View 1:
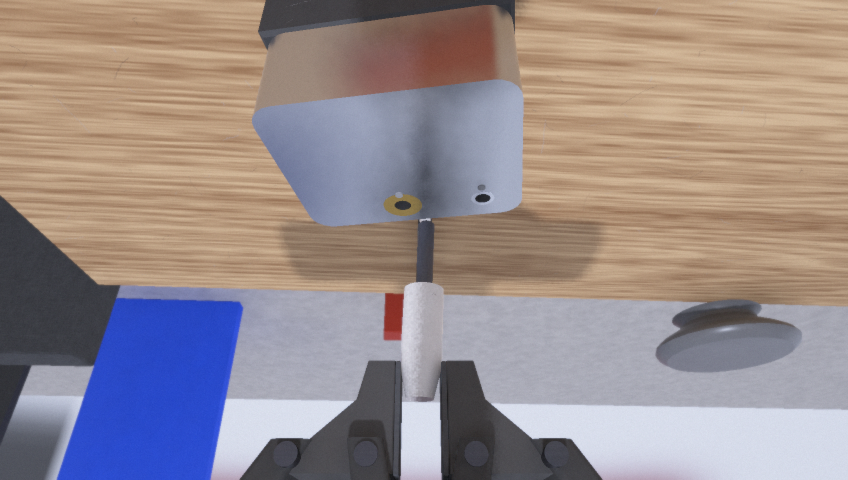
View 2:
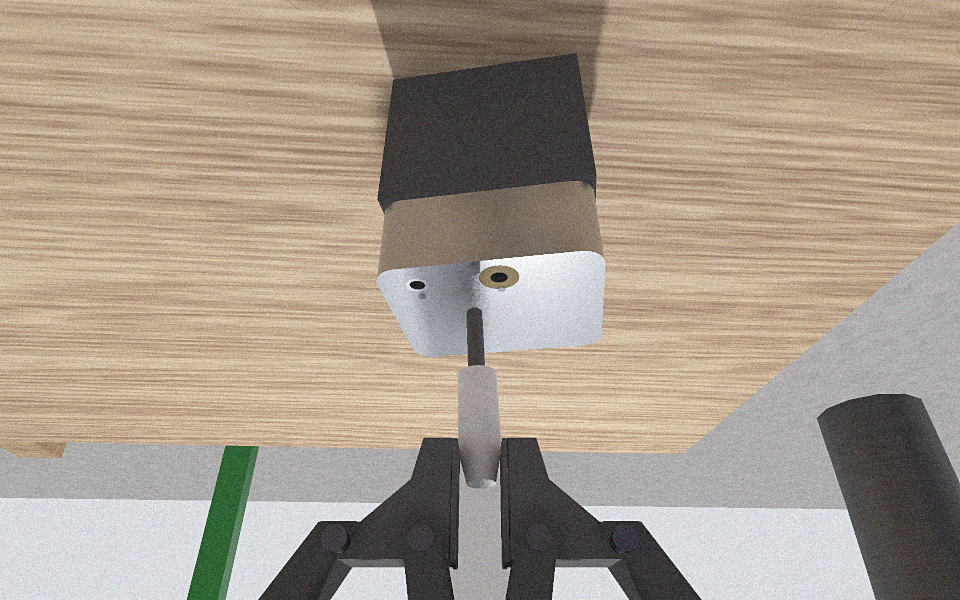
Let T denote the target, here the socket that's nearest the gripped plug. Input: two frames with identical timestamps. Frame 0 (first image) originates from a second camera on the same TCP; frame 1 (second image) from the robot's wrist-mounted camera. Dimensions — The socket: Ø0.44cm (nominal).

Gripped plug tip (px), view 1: (426, 222)
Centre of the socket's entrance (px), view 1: (402, 205)
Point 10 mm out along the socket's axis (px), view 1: (402, 237)
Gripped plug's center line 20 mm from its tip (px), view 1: (423, 297)
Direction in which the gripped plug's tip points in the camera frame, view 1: [0.04, -0.88, 0.47]
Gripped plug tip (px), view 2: (474, 310)
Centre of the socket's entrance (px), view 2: (499, 277)
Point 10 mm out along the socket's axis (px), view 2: (500, 311)
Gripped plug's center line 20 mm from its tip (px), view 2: (477, 382)
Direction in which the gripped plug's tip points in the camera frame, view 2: [-0.04, -0.81, 0.58]
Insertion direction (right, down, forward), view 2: [0.00, -0.84, 0.54]
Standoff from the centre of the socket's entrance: 7.6 mm
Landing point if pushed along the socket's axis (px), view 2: (474, 285)
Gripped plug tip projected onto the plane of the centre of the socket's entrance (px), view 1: (426, 197)
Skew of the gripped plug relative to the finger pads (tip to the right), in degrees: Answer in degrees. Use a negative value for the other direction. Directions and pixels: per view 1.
+2.2
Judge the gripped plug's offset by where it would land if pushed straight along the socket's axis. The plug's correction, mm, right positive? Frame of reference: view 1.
-6.2 mm
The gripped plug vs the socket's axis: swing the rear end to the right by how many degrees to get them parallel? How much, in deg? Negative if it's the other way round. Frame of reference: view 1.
+2.1
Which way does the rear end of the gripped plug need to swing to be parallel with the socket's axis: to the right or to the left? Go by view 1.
Right
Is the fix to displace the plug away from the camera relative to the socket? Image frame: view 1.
Yes
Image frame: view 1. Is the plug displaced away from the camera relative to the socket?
No
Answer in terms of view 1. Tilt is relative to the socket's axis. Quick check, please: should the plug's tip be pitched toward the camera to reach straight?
No
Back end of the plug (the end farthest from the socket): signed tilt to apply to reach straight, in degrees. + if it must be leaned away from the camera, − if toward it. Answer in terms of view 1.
-2.7°
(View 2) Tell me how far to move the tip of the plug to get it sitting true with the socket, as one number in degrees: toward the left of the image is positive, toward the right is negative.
-2.2°
